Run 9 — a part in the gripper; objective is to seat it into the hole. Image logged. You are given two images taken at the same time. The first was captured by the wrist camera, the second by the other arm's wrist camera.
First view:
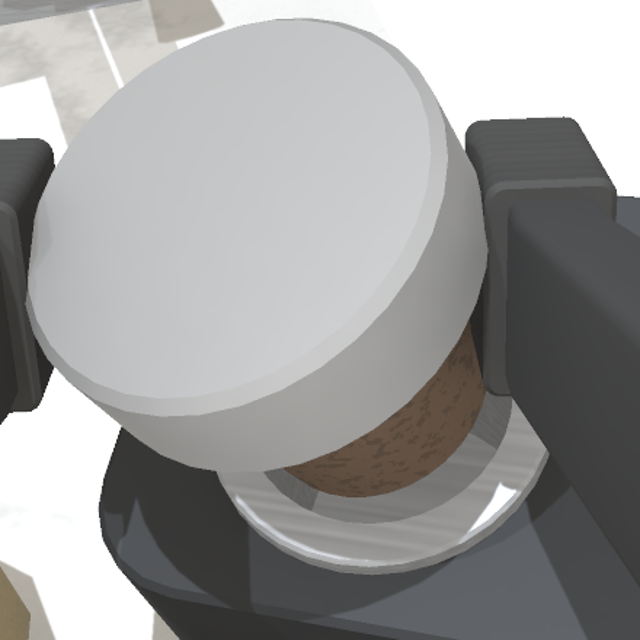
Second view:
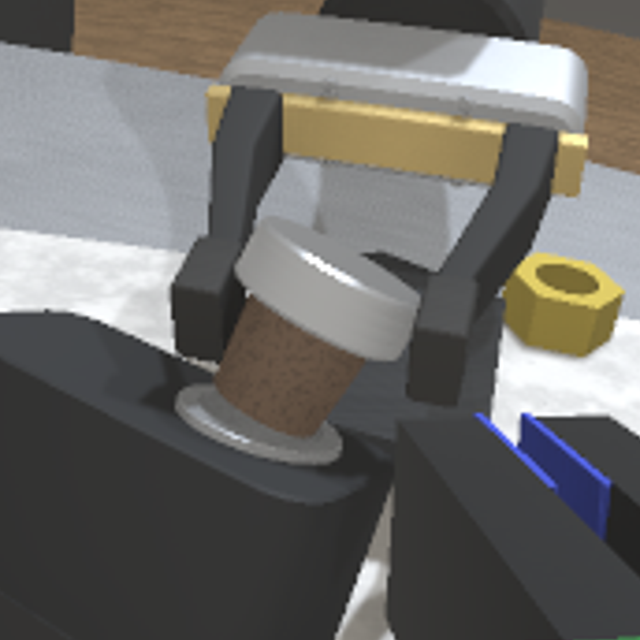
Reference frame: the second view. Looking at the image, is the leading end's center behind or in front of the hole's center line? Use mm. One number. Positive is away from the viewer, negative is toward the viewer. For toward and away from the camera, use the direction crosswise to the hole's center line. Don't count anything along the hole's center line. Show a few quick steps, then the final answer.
The second view: leading end at (264, 405), hole at (261, 416)
The first view: leading end at (372, 384), hole at (376, 396)
Let g be the gap along the axis, d the offset away from the second view's camera, and s the offset to the right in the second view
s ≈ 0.0 mm
In the second view it looks 2.4 mm out along the axis: 0.96 g + 0.28 d = 2.4
In the first view it looks 1.3 mm out along the axis: 0.49 g - 0.87 d + 0.05 s = 1.3
Solving: g = 2.5 mm, d = -0.1 mm
Answer: -0.1
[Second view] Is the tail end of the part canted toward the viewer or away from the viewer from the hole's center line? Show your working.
If it were straight, the part would be seen about 74° from end-on
It's seen about 73° from end-on
Its tail end leans 74 - 73 = 1° toward the viewer, so its leading end points away from the viewer
Answer: toward
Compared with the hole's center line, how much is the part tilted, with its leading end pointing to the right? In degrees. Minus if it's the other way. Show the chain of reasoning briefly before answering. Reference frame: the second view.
Leading end at (264, 405)
30 mm back along its center line: (334, 279)
If it were straight, that would be at (307, 267)
The difference has a component of 29.9 px to the right
At about 5.0 px/mm, that's 29.9 / 5.0 = 6.0 mm
Its tail end leans asin(6.0 / 30) = 12° that way, so its leading end points to the left
Answer: -12
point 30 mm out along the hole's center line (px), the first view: (319, 227)
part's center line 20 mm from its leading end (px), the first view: (291, 285)
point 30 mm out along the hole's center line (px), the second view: (303, 279)
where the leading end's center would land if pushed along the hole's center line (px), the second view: (261, 416)
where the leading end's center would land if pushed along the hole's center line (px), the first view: (376, 396)
